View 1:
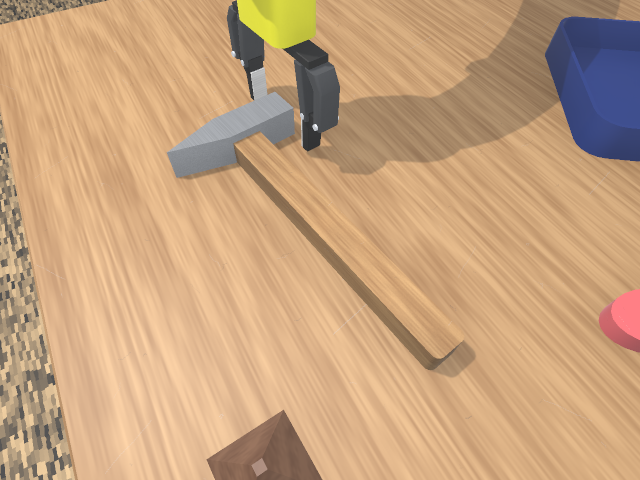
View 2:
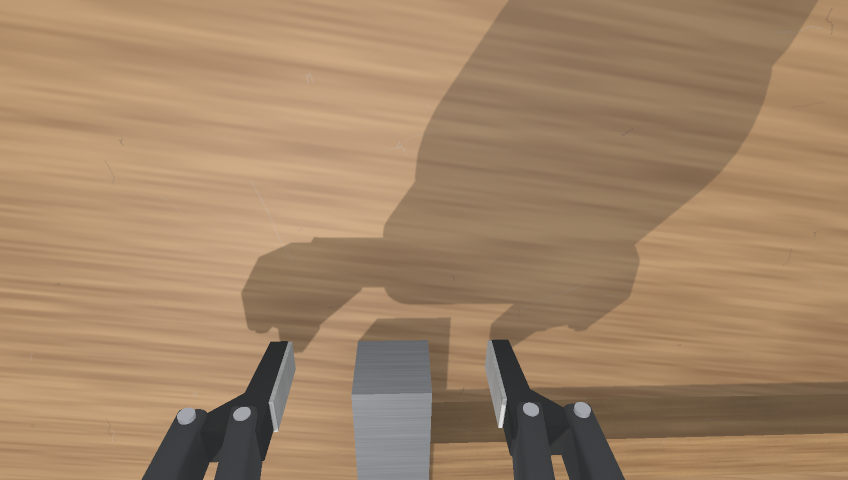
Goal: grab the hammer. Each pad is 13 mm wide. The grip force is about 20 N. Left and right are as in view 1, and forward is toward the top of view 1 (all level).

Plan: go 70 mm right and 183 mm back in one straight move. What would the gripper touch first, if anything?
The hammer
